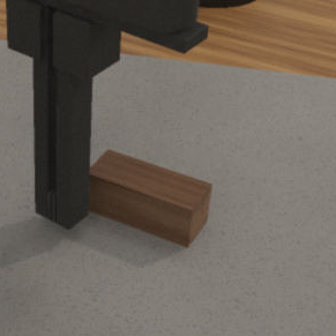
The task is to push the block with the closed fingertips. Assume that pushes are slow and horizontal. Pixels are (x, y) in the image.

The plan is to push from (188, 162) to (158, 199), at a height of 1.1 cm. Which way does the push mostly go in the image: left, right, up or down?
down

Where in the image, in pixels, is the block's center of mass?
(146, 197)

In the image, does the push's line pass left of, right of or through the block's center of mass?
Right of it

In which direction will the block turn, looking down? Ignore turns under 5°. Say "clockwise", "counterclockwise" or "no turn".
clockwise
